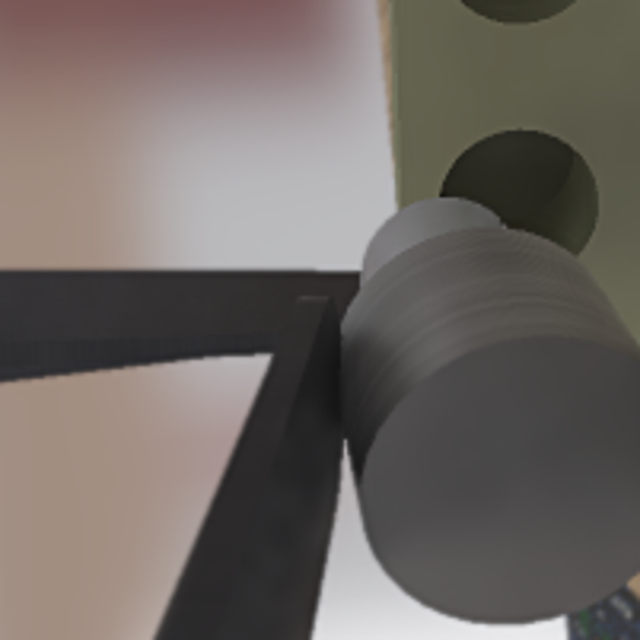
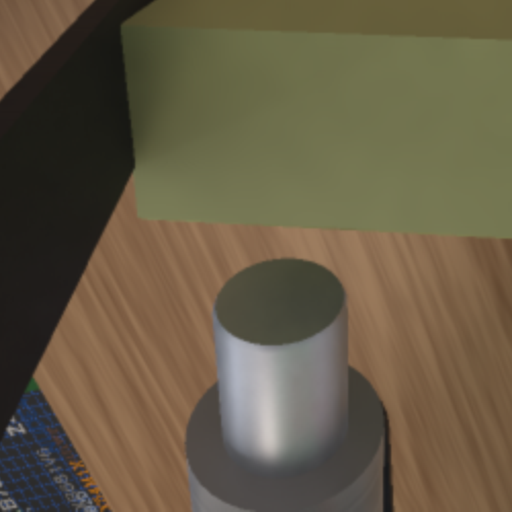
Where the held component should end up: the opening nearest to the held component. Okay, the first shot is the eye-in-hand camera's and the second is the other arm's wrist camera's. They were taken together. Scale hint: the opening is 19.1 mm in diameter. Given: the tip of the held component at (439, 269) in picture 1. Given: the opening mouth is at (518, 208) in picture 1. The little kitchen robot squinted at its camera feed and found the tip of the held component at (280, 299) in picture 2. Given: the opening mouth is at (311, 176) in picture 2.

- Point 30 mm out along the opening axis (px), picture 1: (546, 308)
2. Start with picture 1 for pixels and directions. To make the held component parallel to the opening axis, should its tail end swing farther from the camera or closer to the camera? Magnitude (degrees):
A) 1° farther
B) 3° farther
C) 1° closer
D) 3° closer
D
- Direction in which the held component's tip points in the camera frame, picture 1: [-0.17, -0.46, 0.87]
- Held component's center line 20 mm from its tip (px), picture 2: (285, 411)
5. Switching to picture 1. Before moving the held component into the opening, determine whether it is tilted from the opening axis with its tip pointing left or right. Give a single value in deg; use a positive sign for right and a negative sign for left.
-6
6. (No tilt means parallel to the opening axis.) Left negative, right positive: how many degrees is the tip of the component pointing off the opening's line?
-6°
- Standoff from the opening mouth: 13 mm
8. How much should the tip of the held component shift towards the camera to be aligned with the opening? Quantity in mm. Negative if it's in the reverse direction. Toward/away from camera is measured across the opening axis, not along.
+1
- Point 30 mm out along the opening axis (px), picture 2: (317, 360)
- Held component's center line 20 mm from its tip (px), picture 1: (472, 350)
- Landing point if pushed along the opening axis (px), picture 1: (434, 229)
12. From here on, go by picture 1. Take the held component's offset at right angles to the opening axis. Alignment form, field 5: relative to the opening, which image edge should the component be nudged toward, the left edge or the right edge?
Right edge
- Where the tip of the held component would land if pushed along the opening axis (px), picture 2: (276, 210)
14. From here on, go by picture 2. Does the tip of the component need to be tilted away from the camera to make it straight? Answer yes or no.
yes
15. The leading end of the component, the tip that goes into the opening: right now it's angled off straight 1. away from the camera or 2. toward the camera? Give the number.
2
